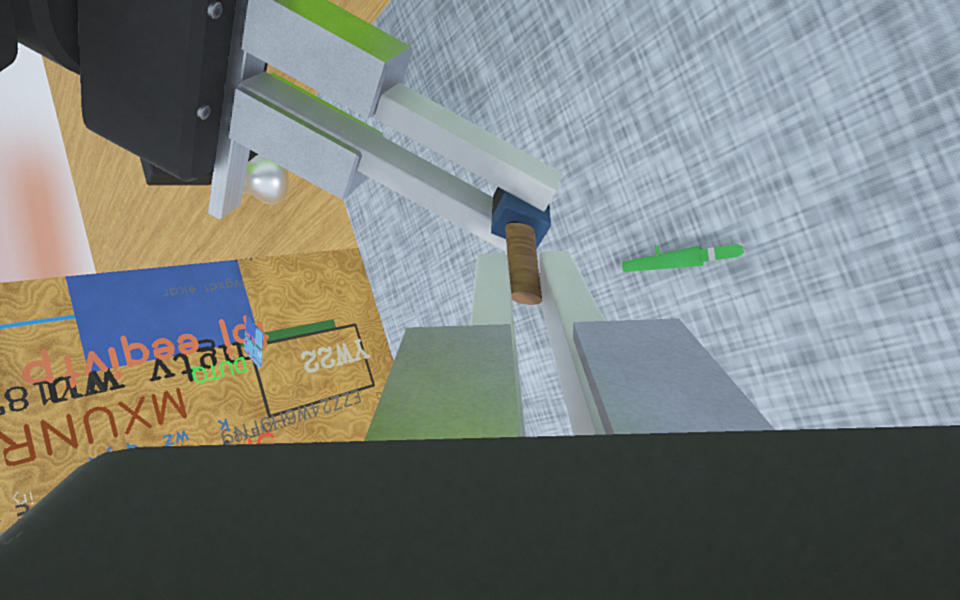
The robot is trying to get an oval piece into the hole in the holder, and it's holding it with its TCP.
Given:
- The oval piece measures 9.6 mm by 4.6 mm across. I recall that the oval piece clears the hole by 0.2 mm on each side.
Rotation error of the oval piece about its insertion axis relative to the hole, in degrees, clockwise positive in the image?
-8
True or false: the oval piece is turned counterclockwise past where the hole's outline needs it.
True
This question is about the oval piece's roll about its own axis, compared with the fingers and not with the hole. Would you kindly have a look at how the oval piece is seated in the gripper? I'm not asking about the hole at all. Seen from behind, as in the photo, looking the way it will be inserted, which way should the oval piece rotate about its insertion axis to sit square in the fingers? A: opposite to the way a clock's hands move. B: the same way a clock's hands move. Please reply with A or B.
A
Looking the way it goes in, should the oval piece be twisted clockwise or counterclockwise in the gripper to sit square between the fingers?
It should be twisted counterclockwise in the gripper.
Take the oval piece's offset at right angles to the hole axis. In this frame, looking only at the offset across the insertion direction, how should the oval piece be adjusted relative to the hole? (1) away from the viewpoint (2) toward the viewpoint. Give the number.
1
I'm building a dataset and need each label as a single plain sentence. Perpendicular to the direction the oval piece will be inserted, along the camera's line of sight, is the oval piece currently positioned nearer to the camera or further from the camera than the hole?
It is positioned nearer to the camera.
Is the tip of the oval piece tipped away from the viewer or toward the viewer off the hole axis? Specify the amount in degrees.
4° toward
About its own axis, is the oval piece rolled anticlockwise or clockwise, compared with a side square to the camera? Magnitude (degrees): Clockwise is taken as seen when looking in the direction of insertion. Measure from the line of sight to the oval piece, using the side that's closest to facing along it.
21° clockwise
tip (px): (520, 229)
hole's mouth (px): (520, 229)
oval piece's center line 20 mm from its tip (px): (523, 271)
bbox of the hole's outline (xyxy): [506, 221, 535, 237]
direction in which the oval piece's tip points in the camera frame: [0.00, -0.71, 0.71]
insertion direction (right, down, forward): [0.05, -0.66, 0.75]
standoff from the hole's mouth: 3.1 mm
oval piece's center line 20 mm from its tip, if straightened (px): (520, 267)
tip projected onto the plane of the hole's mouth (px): (519, 223)
